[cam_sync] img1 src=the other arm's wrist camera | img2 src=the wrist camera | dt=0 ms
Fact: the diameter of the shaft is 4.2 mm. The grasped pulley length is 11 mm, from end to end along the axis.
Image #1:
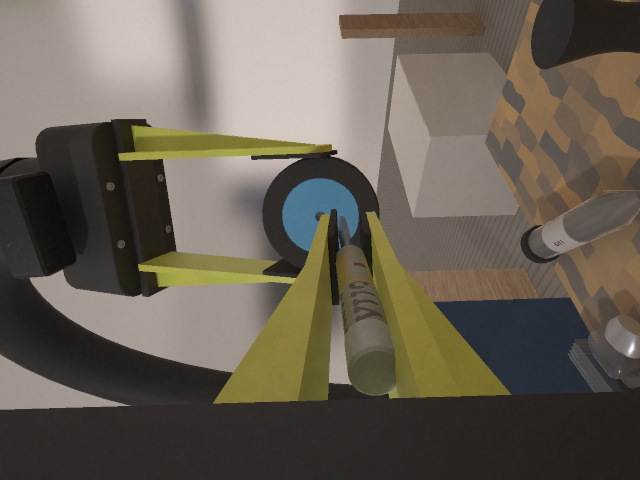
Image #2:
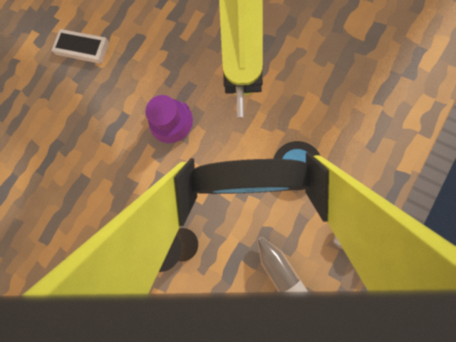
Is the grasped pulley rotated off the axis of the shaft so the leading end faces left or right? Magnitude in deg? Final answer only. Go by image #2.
Left, 1°

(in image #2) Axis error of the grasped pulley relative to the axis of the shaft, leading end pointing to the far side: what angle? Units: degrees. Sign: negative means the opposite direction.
-3

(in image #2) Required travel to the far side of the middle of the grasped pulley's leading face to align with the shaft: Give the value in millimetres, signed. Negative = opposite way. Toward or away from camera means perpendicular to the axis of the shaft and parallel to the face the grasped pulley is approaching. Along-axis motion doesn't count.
+8.8

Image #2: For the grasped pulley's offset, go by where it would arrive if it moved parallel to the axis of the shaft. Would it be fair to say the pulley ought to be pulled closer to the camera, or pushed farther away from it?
pushed

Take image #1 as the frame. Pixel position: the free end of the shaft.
(341, 220)

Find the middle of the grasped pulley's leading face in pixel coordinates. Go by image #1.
(320, 216)

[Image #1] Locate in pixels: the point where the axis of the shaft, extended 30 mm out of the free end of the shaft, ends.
(337, 207)

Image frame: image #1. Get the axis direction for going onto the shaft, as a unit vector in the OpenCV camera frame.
[0.00, 0.27, -0.96]

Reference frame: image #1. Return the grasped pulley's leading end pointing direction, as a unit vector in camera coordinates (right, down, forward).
[-0.04, 0.25, -0.97]

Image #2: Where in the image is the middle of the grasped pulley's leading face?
(249, 168)

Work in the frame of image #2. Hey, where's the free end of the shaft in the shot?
(240, 118)

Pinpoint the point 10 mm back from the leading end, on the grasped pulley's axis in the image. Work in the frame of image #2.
(250, 187)

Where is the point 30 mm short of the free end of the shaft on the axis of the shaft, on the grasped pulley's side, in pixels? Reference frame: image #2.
(241, 171)

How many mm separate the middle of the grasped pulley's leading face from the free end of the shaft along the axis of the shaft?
29.7 mm

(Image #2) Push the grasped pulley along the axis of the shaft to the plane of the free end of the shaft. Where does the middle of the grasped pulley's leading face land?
(247, 112)

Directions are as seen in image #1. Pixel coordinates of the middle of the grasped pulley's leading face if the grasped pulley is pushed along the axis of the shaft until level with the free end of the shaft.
(320, 231)

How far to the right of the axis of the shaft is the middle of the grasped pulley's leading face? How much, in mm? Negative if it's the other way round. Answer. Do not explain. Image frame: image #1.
-8.4

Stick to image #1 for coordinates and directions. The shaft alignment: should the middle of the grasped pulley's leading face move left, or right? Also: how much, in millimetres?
Right, 8.4 mm

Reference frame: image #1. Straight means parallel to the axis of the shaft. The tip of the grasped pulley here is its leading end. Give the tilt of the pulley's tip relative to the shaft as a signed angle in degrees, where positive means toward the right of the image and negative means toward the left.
-3°

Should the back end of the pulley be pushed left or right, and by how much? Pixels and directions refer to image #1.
Left, 3°
